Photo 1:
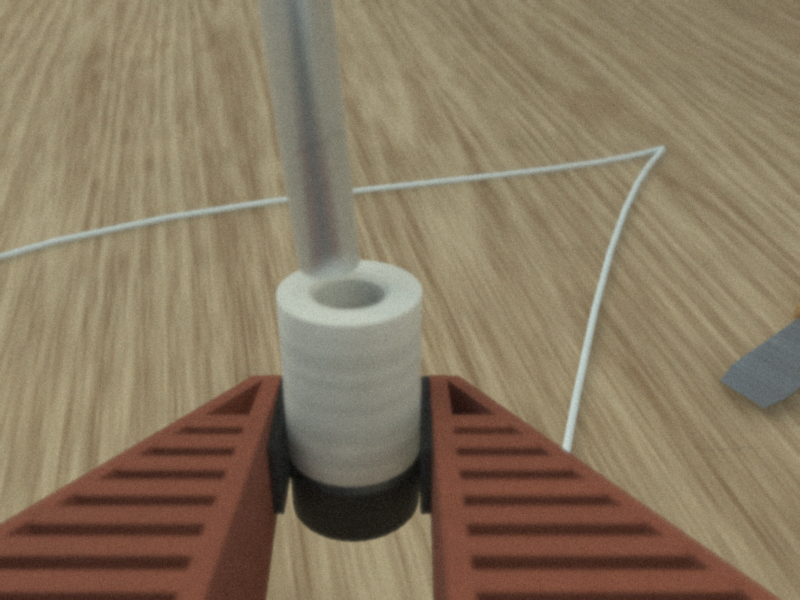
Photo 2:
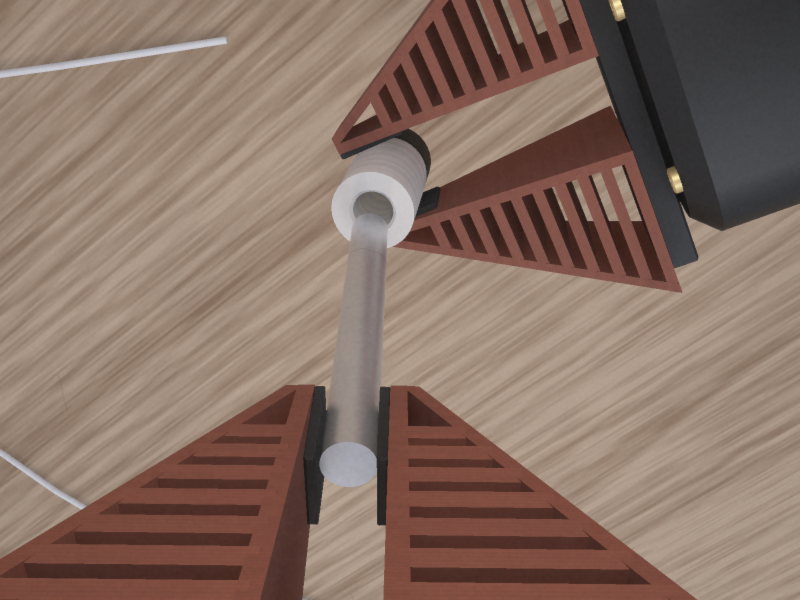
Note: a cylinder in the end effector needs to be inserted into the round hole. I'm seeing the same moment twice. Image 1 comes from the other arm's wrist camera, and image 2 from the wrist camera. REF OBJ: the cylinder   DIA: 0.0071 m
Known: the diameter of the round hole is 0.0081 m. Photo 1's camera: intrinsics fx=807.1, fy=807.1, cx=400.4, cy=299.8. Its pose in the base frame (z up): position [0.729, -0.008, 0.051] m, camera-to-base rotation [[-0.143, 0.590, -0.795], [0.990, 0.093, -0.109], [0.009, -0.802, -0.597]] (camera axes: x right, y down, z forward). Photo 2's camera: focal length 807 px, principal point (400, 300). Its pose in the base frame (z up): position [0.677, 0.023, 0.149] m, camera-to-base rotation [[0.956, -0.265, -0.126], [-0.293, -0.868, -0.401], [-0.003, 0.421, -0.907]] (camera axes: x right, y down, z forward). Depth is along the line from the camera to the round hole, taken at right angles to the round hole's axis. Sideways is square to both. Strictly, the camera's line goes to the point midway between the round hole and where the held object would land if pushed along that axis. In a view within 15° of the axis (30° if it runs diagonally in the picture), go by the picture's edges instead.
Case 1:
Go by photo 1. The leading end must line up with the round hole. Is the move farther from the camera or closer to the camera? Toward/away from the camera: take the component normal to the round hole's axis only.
closer
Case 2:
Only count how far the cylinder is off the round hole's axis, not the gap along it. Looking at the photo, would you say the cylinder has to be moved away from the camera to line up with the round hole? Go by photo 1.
No
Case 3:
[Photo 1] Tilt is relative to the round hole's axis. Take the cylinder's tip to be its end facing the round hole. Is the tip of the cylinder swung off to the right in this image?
Yes.
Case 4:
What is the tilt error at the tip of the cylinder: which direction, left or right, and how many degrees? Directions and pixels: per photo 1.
Right, 4°
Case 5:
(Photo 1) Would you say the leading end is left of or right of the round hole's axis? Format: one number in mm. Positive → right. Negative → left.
-2.2
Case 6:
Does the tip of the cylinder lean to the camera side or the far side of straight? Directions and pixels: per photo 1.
It leans to the far side, by 7°.
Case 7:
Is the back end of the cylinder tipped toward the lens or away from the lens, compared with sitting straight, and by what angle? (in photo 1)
Toward the lens, 7°
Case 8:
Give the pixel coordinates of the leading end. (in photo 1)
(329, 261)
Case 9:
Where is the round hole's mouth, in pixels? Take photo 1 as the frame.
(349, 290)
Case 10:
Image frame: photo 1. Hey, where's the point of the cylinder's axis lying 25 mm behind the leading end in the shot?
(300, 41)
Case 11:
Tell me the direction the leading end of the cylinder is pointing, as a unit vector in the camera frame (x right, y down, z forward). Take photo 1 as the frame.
[0.06, 0.82, 0.57]
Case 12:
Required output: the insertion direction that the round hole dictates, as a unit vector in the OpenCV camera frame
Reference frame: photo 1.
[0.00, 0.89, 0.46]
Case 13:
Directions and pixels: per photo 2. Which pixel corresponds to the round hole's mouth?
(372, 211)
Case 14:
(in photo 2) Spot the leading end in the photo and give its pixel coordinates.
(369, 229)
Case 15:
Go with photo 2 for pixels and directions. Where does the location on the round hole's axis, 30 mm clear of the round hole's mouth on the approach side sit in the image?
(341, 282)
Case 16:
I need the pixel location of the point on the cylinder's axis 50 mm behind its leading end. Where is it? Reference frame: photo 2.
(356, 375)
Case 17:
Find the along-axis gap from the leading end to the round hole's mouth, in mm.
3.0 mm
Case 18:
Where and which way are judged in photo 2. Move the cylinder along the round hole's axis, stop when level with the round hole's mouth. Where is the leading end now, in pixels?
(372, 223)
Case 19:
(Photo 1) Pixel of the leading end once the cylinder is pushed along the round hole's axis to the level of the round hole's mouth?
(330, 285)
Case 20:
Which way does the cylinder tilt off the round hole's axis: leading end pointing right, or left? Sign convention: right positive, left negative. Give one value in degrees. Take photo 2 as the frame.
-7
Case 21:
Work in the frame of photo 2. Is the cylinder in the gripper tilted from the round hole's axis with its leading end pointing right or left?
left
